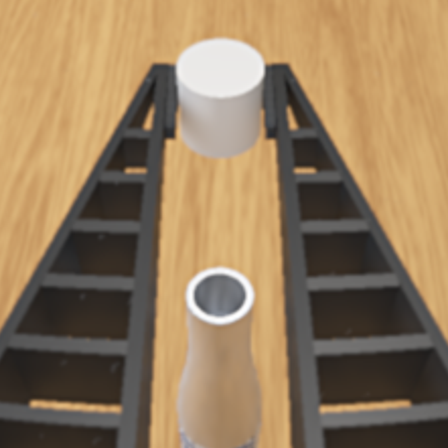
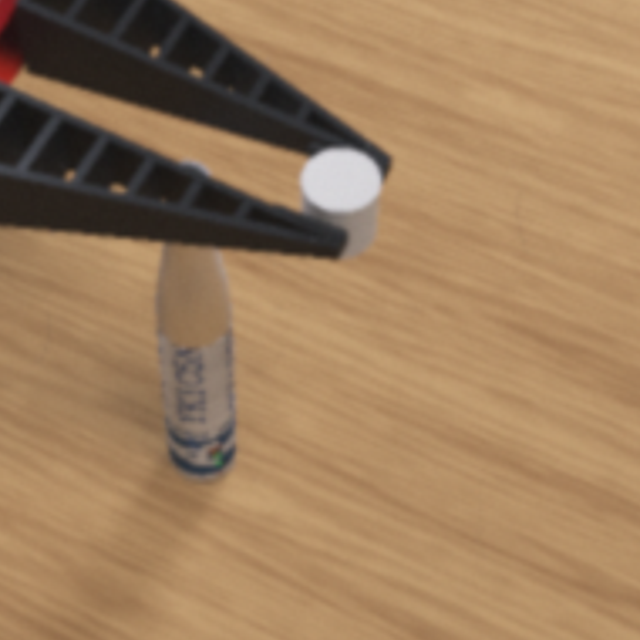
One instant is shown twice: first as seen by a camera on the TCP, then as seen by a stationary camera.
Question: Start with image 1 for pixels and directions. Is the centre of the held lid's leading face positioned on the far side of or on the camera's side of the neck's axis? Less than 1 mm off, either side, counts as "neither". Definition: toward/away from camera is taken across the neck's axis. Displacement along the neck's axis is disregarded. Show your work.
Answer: Image 1: lower end at [220, 129], neck at [219, 294]
Image 2: lower end at [338, 229], neck at [185, 180]
Let g be the gap along the axis, d the offset away from image 1's camera, and s the offset to the right in image 1
s ≈ 0.2 mm
In image 1 it looks 35.6 mm out along the axis: 0.53 g + 0.85 d = 35.6
In image 2 it looks -13.3 mm out along the axis: 0.62 g - 0.39 d - 0.68 s = -13.3
Solving: g = 3.7 mm, d = 39.6 mm
Answer: far side
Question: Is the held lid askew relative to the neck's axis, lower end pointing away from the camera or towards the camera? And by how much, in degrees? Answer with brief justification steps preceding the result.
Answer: If it were straight, the held lid would be seen about 44° from end-on
It's seen about 44° from end-on
Its upper end leans 44 - 44 = 0°
Answer: 0°
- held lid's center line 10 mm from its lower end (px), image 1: [220, 95]
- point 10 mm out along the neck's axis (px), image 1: [219, 265]
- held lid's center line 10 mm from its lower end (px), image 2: [339, 202]
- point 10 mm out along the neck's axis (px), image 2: [184, 153]
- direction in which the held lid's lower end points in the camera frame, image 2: [0.06, 0.54, 0.84]
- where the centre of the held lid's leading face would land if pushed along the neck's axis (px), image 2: [338, 238]
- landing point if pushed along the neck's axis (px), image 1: [220, 141]
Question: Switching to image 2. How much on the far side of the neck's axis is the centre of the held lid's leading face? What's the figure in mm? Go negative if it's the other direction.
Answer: -17.7
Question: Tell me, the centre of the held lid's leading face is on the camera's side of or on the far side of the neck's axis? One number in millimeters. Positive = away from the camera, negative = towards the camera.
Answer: -17.7
